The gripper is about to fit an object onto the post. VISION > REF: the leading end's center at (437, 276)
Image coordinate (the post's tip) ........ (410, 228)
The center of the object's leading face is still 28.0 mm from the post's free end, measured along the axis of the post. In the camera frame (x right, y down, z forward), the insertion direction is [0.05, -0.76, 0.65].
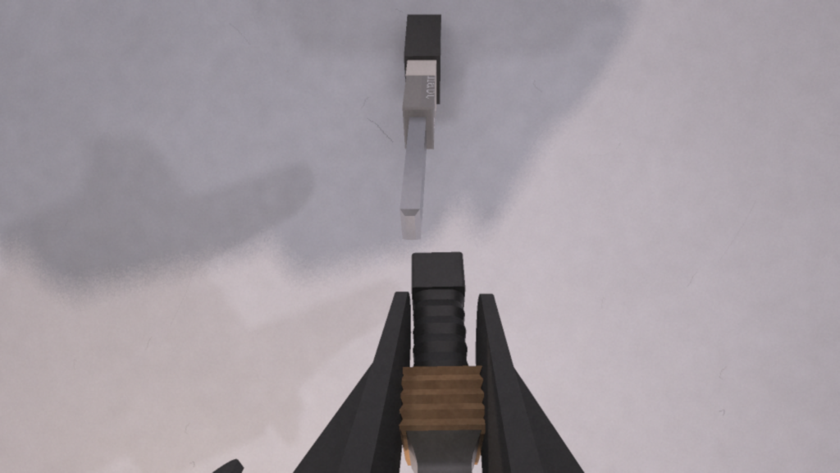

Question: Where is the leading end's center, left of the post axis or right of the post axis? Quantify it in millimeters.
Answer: right, 7 mm
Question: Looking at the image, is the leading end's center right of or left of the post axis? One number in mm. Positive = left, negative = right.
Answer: -7
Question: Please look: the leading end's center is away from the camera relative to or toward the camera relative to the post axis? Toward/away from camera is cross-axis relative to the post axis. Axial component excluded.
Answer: toward
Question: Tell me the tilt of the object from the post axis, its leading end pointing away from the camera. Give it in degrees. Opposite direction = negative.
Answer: 0
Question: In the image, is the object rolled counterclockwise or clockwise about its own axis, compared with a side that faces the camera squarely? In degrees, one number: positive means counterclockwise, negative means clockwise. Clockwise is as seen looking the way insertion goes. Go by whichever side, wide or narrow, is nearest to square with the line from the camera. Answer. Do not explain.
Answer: -1
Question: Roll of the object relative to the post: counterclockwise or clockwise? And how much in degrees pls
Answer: 0°
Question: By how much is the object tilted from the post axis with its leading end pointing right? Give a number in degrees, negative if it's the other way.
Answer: -3
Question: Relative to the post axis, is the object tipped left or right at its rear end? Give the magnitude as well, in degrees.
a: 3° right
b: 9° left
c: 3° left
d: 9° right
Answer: a
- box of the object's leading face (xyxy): [411, 250, 462, 299]
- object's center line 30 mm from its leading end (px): (441, 409)
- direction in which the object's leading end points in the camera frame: [0.00, -0.76, 0.65]
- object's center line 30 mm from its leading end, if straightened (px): (433, 408)
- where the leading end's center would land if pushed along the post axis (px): (439, 190)
